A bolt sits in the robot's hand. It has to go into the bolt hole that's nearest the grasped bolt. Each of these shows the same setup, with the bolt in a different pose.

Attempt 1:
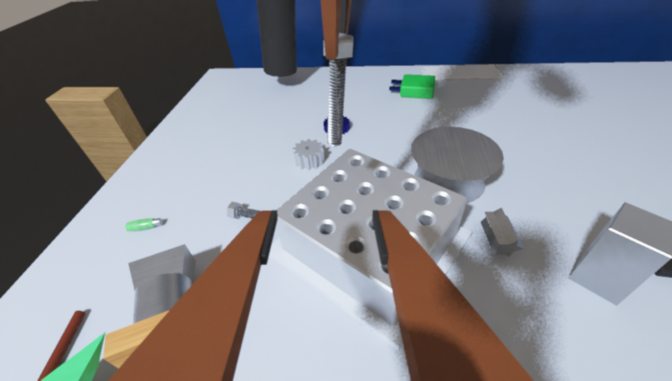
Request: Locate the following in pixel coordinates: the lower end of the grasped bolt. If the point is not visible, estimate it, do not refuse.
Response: (334, 143)

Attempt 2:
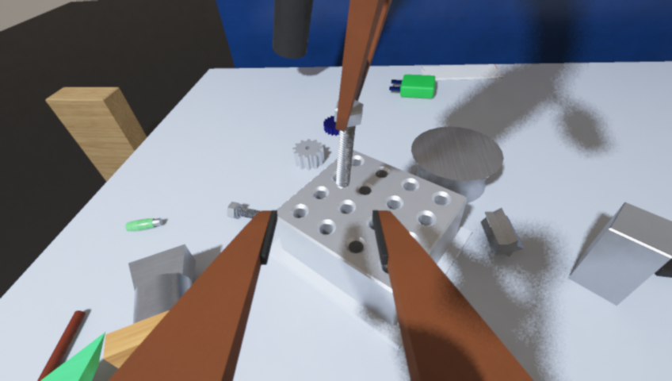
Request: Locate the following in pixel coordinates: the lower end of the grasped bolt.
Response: (342, 183)
